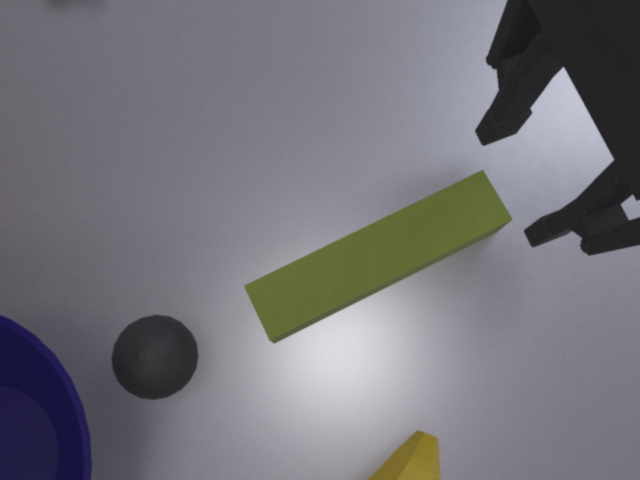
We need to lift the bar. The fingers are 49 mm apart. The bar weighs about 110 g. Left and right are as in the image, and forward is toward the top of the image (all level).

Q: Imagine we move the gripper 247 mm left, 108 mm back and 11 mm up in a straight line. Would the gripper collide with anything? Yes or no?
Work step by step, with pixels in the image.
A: Path of the gripper's tip: (520, 180) to (15, 394)
Height above the table: 34 mm to 45 mm
After 228 mm, a finger hits the bowl at (84, 421).
Answer: Yes
